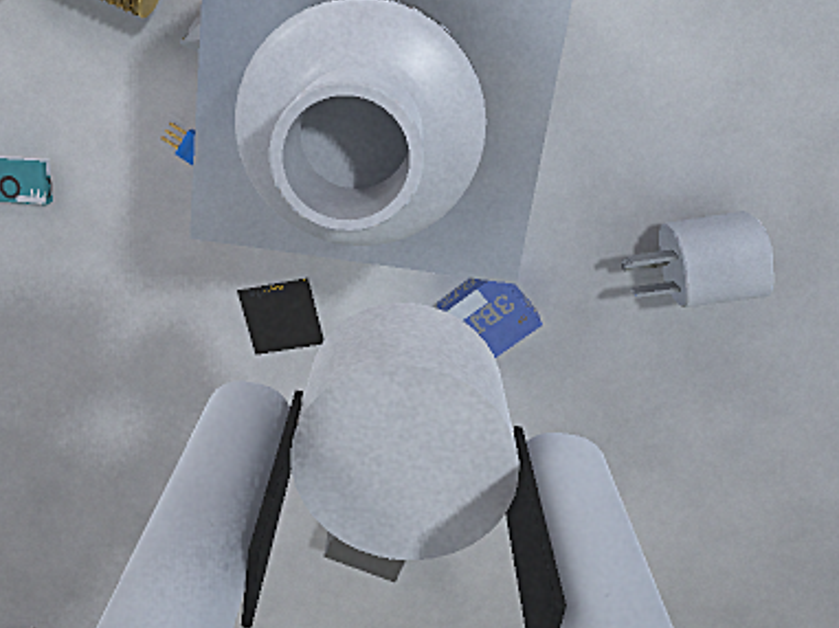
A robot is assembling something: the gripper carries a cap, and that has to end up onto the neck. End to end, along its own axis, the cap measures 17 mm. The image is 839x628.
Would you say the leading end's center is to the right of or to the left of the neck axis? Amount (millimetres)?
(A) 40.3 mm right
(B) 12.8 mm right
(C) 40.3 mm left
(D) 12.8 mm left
B
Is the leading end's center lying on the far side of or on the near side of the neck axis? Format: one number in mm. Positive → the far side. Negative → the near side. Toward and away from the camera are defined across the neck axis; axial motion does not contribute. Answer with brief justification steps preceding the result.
Leading end at (404, 389), neck at (345, 159)
Gap along the axis ≈ 7.5 mm
Pushed straight on, it lands at (405, 363)
Its miss has a component of 193.4 px to the far side
Scale that way ≈ 6.28 px/mm
Offset = 193.4 / 6.28 = 30.8 mm
So: +30.8
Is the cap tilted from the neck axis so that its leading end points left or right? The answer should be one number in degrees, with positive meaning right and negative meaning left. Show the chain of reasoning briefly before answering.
Leading end at (404, 389)
10 mm back along its center line: (403, 430)
If it were straight, that would be at (403, 430)
The difference has a component of 0.0 px left
At about 7.72 px/mm, that's 0.0 / 7.72 = 0.0 mm
Its rear end leans asin(0.0 / 10) = 0° that way
So: 0
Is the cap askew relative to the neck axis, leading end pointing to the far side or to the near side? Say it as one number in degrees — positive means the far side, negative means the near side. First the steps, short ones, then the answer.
If it were straight, the cap would be seen about 31° from end-on
It's seen about 31° from end-on
Its rear end leans 31 - 31 = 0°
So: 0
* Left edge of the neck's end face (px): (272, 149)
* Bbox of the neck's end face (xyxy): [271, 84, 421, 230]
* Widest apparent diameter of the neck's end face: 150 px
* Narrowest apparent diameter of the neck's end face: 144 px
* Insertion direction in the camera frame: [0.11, -0.28, 0.95]
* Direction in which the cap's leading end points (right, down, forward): [0.11, -0.28, 0.95]
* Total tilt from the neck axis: 0 degrees
